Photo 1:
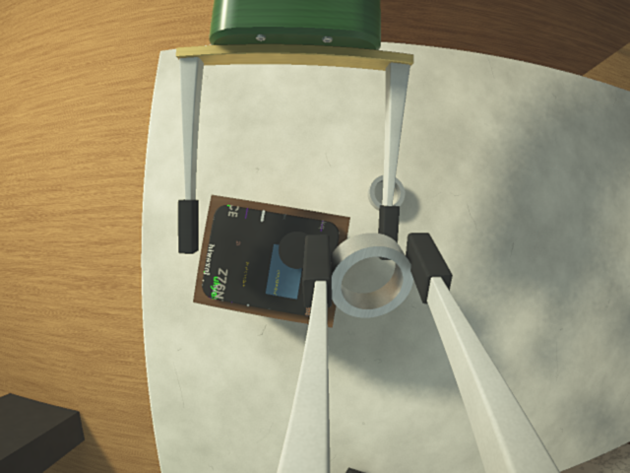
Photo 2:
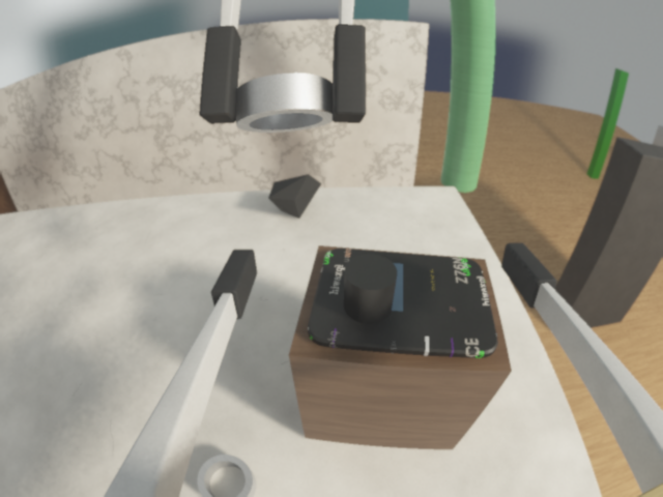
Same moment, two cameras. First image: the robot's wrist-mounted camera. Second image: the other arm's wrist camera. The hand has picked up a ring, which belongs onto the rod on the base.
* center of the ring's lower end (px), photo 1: [366, 268]
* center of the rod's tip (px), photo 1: [297, 250]
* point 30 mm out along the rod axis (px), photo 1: [295, 247]
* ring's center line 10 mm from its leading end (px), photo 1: [371, 282]
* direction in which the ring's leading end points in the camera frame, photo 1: [-0.08, -0.44, 0.89]
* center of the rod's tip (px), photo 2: [370, 270]
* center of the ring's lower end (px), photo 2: [286, 122]
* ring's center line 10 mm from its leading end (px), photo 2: [284, 93]
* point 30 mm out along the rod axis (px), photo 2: [375, 205]
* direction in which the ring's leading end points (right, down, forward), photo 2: [0.08, 0.99, 0.14]
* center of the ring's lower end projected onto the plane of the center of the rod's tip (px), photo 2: [297, 256]
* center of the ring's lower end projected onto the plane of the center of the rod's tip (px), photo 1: [349, 267]
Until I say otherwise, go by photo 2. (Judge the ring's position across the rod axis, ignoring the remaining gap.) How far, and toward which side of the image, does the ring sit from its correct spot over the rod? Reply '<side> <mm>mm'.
left 29.6mm
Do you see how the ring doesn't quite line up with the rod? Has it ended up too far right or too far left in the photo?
It's ended up too far left.
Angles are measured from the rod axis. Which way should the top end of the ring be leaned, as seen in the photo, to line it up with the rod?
Right
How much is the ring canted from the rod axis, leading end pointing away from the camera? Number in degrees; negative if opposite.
-31
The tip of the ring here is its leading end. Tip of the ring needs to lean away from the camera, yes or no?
Yes
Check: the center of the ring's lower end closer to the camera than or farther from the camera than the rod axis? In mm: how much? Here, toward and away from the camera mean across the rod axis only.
farther, 9.0 mm
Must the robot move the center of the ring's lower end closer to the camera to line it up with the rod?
yes
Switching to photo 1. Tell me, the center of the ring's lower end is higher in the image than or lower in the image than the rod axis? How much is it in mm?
lower, 9.6 mm
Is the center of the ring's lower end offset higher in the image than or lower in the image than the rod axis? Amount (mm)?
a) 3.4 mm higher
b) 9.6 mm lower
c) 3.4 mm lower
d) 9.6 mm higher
b
